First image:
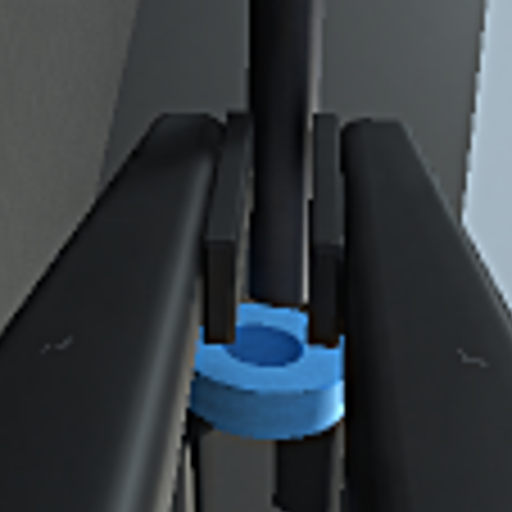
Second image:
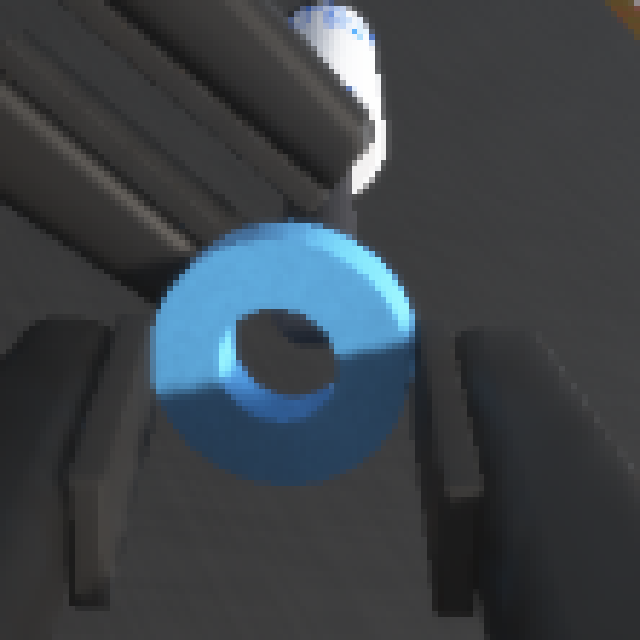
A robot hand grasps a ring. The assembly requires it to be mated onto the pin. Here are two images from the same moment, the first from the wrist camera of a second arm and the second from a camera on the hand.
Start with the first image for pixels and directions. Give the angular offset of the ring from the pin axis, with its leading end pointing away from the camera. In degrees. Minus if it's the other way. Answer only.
6.0
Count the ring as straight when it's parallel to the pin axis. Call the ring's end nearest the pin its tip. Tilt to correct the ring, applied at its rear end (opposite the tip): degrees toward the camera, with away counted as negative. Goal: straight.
-6.0°
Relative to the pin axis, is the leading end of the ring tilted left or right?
Right
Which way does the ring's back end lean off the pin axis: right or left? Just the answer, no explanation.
Left
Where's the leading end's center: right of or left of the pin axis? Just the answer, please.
Left
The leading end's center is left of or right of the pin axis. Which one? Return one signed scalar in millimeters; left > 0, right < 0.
2
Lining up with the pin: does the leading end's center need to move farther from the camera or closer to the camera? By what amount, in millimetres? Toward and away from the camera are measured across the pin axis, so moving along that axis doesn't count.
1 mm farther
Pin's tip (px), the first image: (279, 289)
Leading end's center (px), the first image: (262, 345)
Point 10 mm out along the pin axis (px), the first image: (277, 371)
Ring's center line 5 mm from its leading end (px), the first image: (256, 387)
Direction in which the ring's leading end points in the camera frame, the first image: [0.15, -0.95, -0.28]
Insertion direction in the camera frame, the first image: [0.04, -0.92, -0.39]
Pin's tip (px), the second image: (313, 306)
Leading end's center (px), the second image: (290, 342)
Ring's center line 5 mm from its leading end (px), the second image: (278, 364)
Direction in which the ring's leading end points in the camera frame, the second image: [0.14, -0.28, 0.95]
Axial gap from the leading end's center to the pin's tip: 6 mm
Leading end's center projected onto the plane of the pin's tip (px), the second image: (292, 315)
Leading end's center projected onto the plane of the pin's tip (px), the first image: (262, 292)
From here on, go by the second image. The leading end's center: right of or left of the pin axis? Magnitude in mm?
1 mm left
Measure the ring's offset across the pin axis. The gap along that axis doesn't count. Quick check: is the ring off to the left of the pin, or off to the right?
It's off to the left.
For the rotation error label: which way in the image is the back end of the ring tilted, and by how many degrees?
Left, 8.6°
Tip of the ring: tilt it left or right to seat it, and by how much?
Left by 8.6°
